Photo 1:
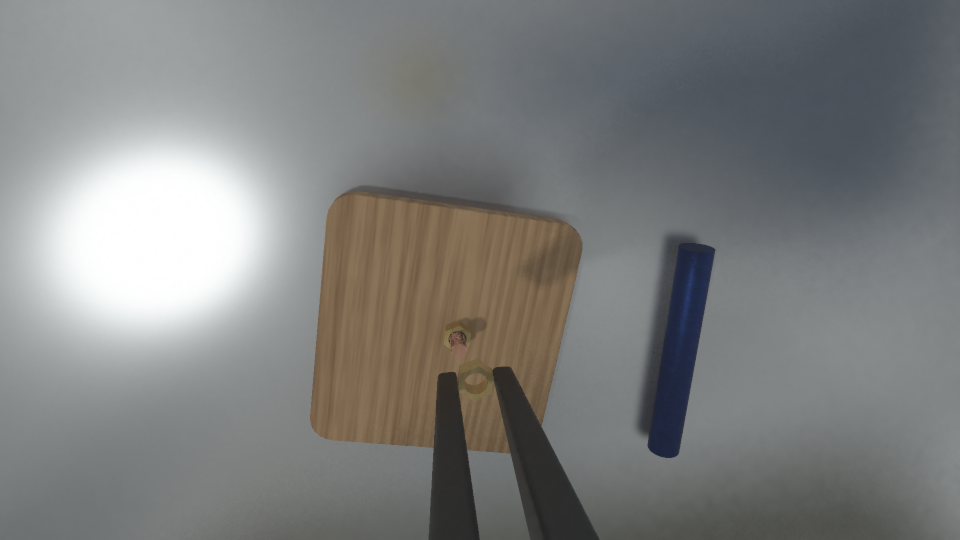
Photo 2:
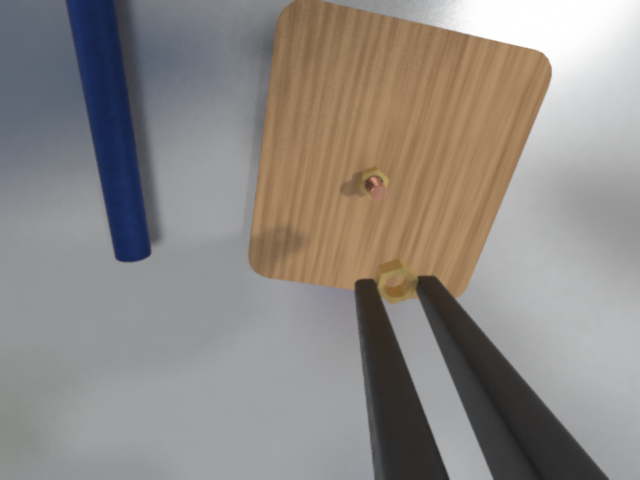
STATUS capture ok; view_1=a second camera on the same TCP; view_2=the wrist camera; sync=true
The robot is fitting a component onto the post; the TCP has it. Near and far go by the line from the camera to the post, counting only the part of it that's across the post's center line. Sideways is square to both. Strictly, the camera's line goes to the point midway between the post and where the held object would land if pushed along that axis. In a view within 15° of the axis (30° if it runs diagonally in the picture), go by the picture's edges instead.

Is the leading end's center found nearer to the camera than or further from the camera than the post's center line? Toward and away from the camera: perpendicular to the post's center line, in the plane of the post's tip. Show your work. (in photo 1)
Photo 1: leading end at (474, 374), post at (459, 351)
Photo 2: leading end at (393, 276), post at (379, 193)
Let g be the gap along the axis, d the offset away from photo 1's camera, and s the offset to the right in photo 1
s ≈ 3.4 mm
In photo 1 it looks 7.3 mm out along the axis: 0.46 g + 0.89 d - 0.02 s = 7.3
In photo 2 it looks 20.7 mm out along the axis: 0.37 g - 0.85 d - 0.37 s = 20.7
Solving: g = 35.8 mm, d = -10.2 mm
Answer: nearer
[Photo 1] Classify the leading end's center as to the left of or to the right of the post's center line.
right
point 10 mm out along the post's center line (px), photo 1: (461, 365)
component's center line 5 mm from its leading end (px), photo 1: (475, 383)
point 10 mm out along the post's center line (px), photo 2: (385, 203)
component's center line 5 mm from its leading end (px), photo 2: (397, 286)
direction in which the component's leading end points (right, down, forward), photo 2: [-0.04, -0.43, 0.90]
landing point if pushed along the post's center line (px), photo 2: (371, 223)
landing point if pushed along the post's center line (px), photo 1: (464, 323)
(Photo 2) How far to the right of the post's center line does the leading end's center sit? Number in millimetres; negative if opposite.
-6.7
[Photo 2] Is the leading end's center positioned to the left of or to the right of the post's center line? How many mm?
left, 6.7 mm
